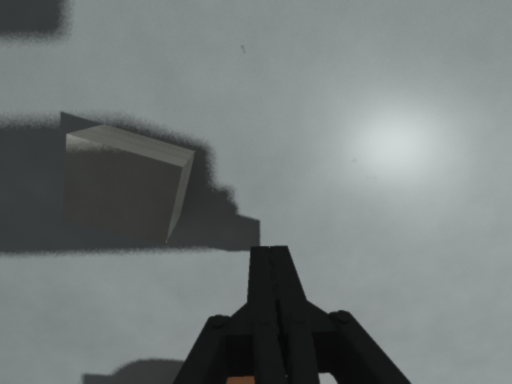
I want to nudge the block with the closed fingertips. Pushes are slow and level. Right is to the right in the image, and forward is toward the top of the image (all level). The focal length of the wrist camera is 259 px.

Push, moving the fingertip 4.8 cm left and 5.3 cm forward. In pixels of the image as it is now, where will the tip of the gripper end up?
(161, 165)

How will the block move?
It slides, and turns counterclockwise by about 25° (seen from above).

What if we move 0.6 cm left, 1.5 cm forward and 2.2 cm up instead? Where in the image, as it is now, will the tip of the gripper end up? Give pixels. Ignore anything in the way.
(259, 266)

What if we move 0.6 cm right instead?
(281, 262)
